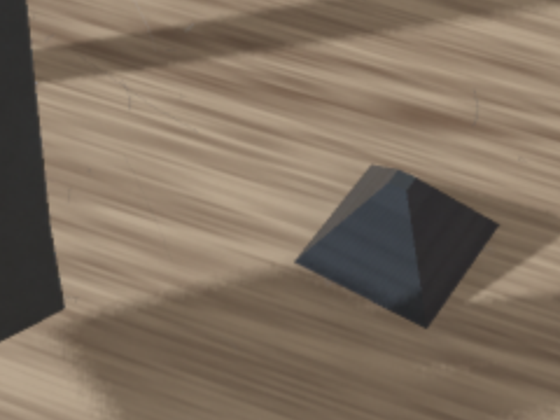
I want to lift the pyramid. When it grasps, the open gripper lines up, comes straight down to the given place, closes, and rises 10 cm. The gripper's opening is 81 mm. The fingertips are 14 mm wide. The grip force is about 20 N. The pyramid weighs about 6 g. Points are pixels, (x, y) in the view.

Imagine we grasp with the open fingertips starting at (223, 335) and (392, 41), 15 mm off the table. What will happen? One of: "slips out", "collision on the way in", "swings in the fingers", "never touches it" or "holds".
never touches it
